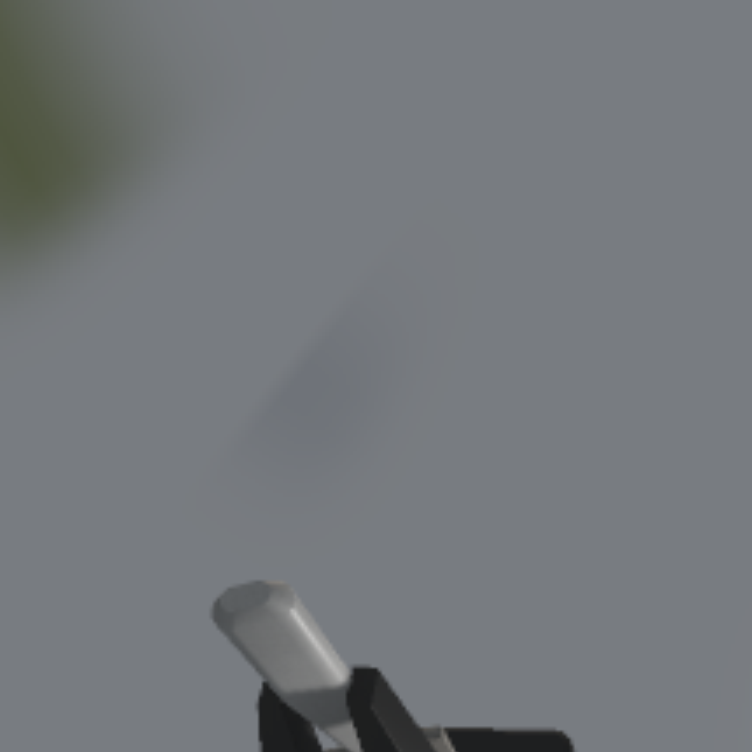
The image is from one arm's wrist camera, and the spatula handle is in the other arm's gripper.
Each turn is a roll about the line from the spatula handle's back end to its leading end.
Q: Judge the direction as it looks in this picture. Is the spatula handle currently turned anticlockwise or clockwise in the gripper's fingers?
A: Anticlockwise
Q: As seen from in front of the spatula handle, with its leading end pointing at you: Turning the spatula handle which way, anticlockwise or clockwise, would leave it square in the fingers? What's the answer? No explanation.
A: Clockwise
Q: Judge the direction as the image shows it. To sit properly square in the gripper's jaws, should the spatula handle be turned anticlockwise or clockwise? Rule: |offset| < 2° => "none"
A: Clockwise
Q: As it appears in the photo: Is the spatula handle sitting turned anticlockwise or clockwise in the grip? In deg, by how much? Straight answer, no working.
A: 15° anticlockwise
